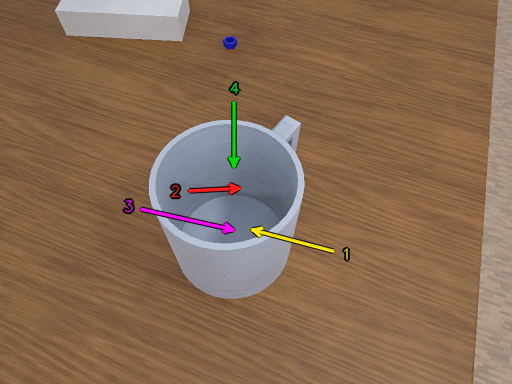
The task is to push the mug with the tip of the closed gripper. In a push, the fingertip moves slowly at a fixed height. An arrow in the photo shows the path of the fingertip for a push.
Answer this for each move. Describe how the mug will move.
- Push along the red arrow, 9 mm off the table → It slides, and turns clockwise by about 20° (seen from above).
